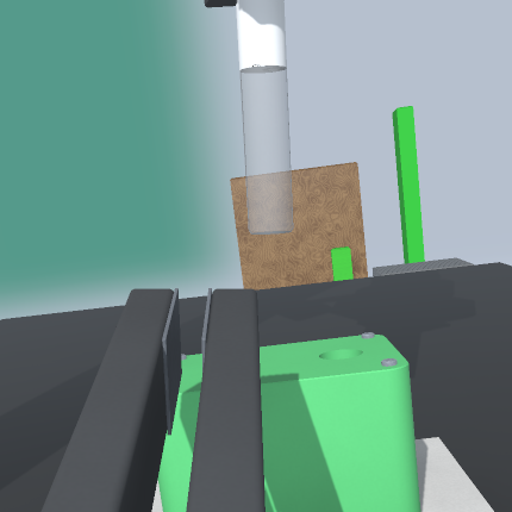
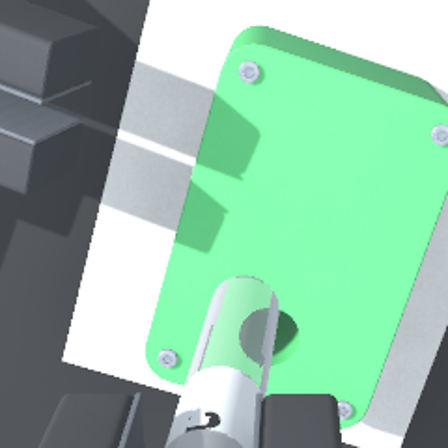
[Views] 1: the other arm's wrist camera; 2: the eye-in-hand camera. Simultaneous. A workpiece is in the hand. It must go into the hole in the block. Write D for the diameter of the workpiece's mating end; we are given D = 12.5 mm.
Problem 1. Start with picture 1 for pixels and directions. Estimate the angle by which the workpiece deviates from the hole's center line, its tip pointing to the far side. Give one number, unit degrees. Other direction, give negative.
1.6
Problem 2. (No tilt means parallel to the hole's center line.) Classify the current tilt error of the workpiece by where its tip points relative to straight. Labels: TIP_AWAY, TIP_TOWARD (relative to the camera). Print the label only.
TIP_AWAY
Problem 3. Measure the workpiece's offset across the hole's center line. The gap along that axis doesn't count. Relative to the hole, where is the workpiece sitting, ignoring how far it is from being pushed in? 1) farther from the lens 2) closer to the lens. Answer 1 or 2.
2
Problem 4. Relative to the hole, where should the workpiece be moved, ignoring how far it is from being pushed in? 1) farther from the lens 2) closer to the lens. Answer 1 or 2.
1
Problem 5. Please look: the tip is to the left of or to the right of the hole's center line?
Left
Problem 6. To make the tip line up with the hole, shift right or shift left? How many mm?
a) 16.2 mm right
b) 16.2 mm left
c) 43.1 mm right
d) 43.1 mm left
a
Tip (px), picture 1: (271, 232)
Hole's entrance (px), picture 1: (340, 354)
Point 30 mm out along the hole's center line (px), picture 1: (330, 254)
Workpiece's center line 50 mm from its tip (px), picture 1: (261, 41)
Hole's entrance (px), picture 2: (269, 337)
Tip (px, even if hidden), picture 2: (245, 306)
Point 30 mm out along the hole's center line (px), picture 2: (267, 385)
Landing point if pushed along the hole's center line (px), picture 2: (251, 253)
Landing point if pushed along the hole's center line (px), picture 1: (286, 367)
